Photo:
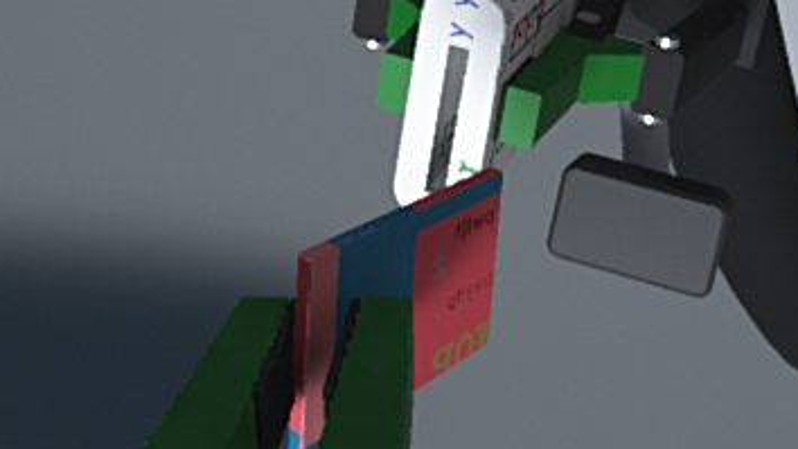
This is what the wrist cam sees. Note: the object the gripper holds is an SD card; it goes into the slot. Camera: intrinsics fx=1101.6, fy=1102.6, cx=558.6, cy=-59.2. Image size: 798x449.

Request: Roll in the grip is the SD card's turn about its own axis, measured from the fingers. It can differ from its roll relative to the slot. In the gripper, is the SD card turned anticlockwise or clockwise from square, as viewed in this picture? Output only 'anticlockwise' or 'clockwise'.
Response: clockwise
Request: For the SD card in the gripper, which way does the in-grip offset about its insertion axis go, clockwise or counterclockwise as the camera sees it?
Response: clockwise
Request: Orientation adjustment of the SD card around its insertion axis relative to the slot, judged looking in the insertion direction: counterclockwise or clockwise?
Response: clockwise
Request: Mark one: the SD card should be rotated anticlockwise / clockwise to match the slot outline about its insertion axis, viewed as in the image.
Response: clockwise
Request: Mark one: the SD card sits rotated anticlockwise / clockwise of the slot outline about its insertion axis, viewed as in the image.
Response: anticlockwise
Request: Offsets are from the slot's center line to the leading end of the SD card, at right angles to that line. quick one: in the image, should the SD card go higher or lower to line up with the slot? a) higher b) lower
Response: a
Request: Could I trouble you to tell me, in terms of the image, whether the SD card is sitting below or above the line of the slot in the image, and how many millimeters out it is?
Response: Below, 5.2 mm
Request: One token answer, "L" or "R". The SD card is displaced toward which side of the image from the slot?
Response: R
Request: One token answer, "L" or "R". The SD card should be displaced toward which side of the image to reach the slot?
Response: L
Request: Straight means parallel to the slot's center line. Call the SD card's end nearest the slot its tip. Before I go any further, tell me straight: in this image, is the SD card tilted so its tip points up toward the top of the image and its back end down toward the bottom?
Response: No
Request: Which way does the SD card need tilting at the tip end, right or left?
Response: Left
